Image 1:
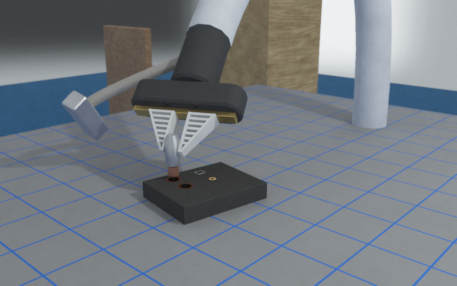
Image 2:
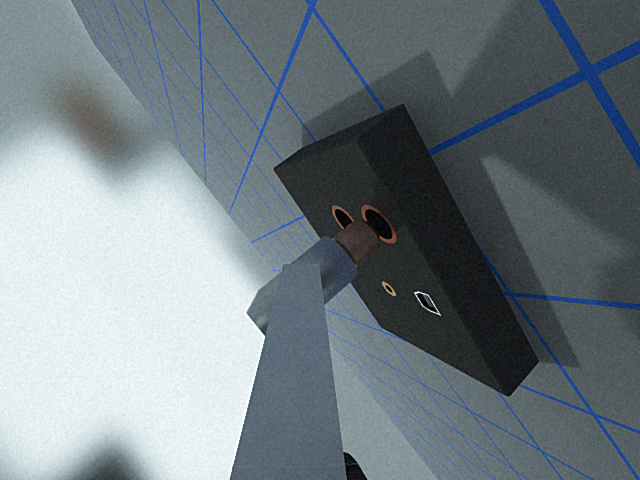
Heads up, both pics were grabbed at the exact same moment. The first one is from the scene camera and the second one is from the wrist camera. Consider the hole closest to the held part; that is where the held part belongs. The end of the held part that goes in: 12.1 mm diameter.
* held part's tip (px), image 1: [173, 176]
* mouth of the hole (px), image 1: [173, 179]
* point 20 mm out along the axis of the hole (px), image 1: [173, 162]
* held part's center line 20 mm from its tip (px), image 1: [172, 158]
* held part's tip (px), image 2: [370, 230]
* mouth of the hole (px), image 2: [378, 224]
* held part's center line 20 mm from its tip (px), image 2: [325, 268]
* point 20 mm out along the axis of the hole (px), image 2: [334, 261]
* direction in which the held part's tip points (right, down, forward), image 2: [0.75, -0.61, 0.27]
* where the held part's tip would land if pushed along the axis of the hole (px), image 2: [378, 224]
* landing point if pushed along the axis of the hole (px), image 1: [173, 179]

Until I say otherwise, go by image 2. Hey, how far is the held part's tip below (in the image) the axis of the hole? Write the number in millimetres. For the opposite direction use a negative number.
0
